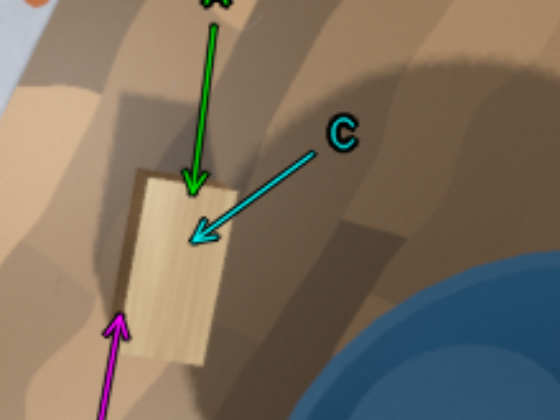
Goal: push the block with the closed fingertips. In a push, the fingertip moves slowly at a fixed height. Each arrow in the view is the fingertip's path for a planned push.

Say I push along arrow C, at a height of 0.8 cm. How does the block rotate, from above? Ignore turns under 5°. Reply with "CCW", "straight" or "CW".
CCW
